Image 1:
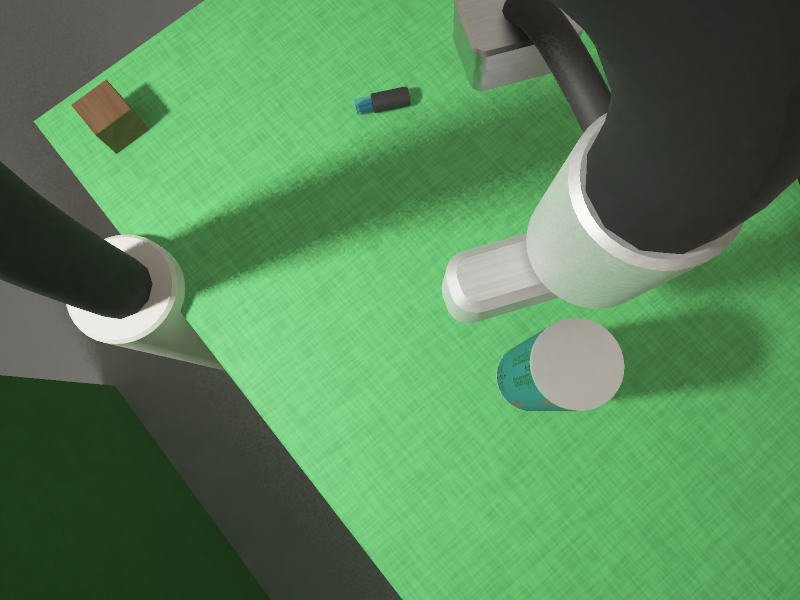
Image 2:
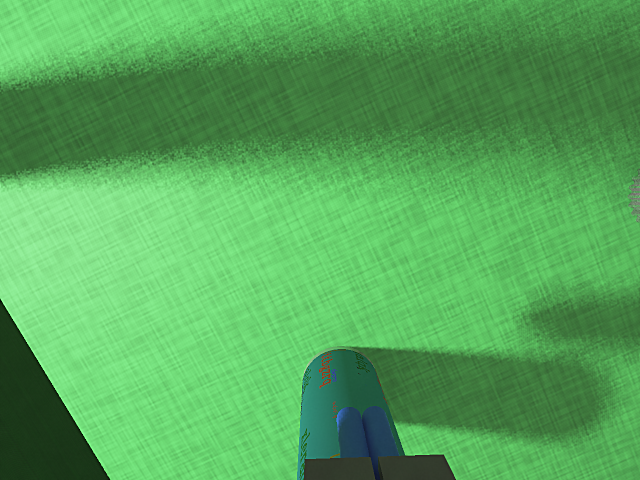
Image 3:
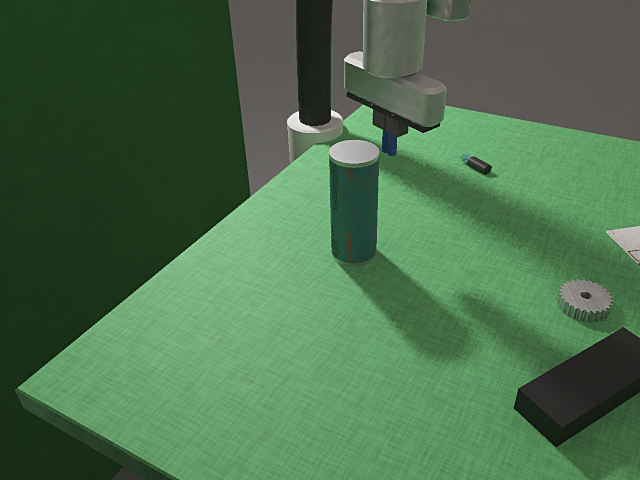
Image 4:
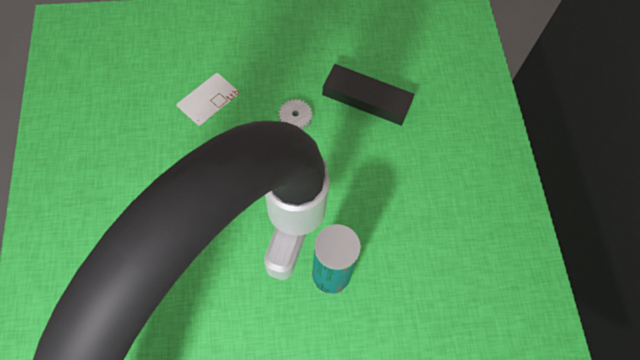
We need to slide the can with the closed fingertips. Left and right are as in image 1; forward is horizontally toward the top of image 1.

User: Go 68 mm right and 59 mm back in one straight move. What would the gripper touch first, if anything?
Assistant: The can
